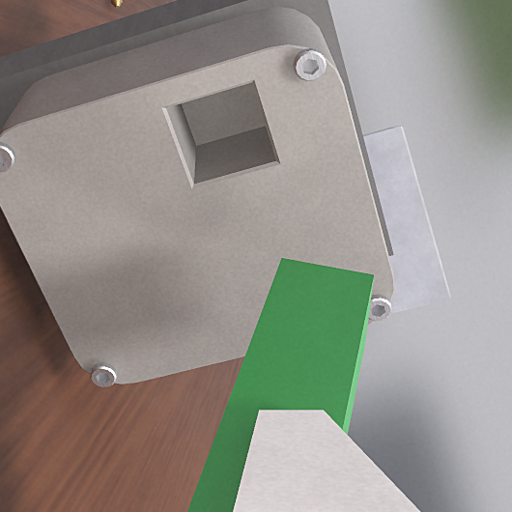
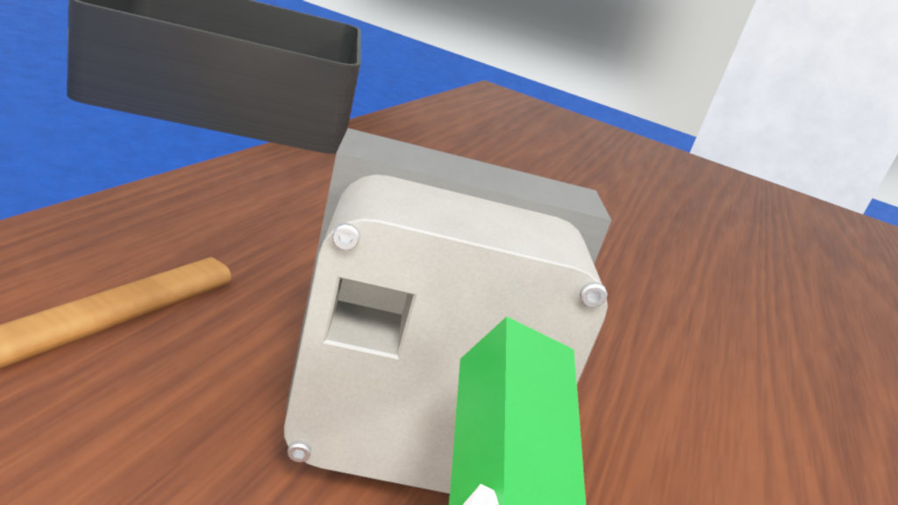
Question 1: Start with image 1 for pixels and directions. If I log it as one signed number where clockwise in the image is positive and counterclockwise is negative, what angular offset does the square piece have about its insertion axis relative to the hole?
18°
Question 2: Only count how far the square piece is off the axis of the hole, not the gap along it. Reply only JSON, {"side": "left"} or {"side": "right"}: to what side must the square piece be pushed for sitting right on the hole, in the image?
{"side": "left"}
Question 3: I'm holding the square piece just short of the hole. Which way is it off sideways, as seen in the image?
Right.
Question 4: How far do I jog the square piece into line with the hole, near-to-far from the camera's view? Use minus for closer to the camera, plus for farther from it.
-30.7 mm
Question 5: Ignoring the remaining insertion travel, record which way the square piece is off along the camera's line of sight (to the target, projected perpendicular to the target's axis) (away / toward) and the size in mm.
Away, 30.7 mm
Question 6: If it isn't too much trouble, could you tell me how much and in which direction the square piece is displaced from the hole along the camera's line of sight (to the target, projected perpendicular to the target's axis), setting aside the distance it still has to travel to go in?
30.7 mm away from the camera
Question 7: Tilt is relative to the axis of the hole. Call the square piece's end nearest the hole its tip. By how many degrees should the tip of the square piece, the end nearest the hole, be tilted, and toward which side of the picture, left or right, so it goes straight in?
17° to the left
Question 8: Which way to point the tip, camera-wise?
Away from the camera.
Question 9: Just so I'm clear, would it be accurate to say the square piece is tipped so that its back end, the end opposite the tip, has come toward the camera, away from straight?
No
